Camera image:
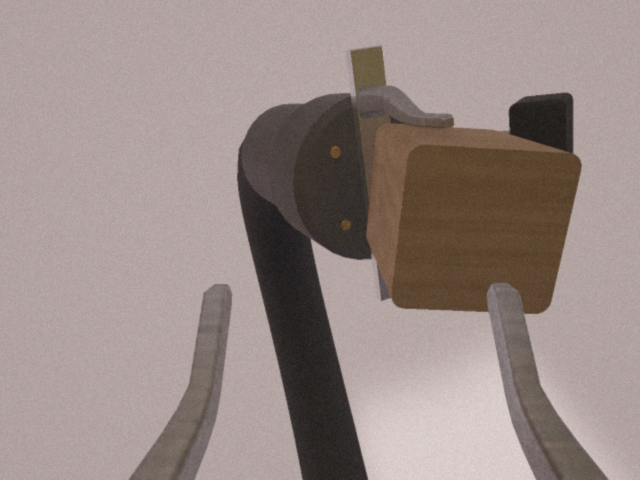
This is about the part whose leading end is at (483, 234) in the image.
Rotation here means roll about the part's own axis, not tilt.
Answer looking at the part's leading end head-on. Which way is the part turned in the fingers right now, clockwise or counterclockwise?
clockwise
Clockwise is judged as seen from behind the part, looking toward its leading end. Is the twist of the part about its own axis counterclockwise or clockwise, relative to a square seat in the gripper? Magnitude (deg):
counterclockwise, 12°
